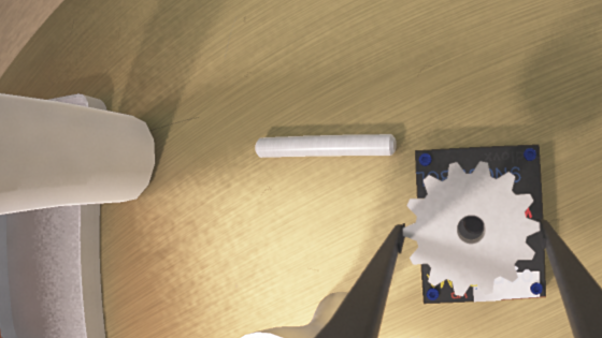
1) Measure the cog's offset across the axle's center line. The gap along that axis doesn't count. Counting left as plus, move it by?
-1.6 mm
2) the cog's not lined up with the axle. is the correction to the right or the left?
to the right
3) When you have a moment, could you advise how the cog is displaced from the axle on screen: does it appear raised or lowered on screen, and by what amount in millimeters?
Lowered, 1.2 mm
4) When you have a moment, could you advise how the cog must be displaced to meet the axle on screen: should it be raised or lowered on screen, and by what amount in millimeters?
Raised, 1.2 mm
